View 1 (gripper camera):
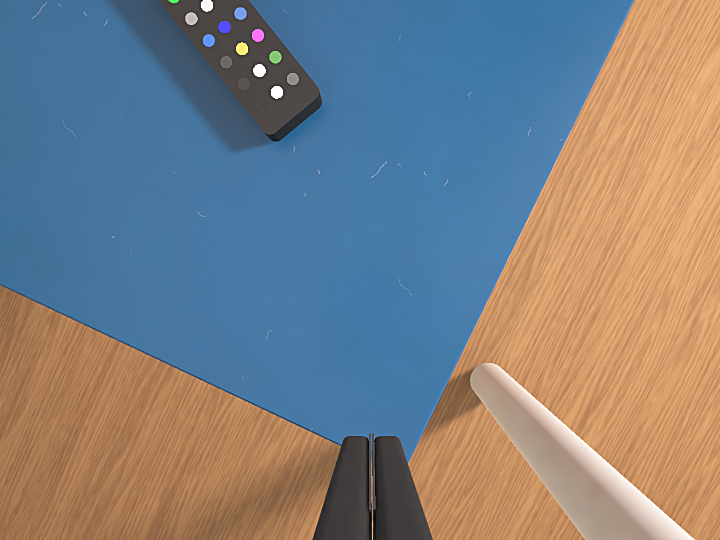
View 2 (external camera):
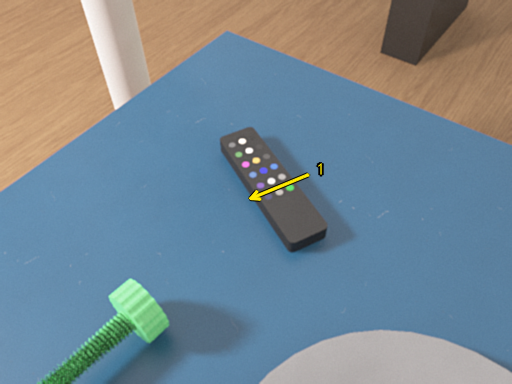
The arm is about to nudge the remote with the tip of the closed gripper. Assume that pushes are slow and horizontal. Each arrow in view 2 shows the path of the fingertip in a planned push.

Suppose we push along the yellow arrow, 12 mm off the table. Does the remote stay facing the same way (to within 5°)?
No.
